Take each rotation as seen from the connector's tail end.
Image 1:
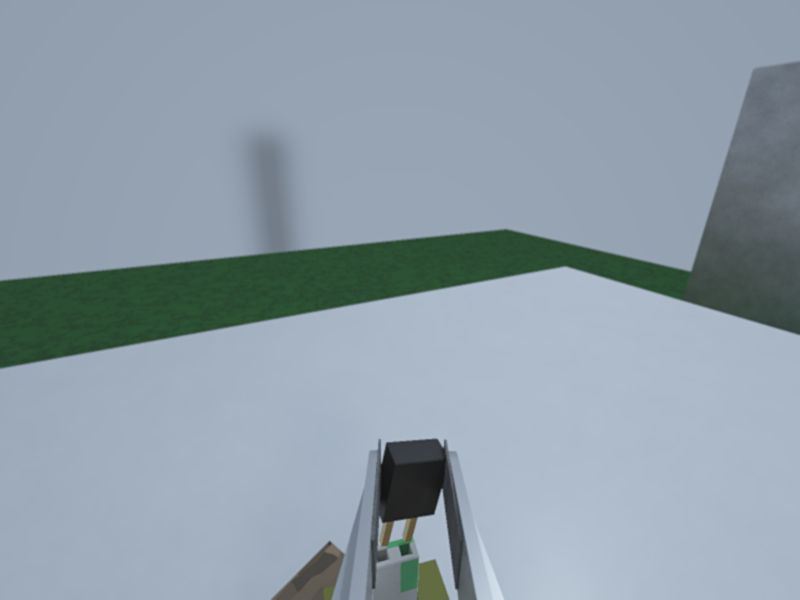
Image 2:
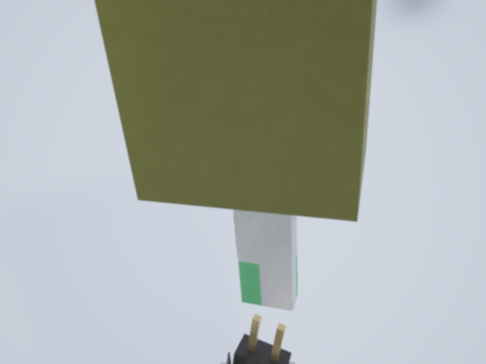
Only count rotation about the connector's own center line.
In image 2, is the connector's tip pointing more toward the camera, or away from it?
toward
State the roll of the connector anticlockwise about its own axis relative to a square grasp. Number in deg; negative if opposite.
19
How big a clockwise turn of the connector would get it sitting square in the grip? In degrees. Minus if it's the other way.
19
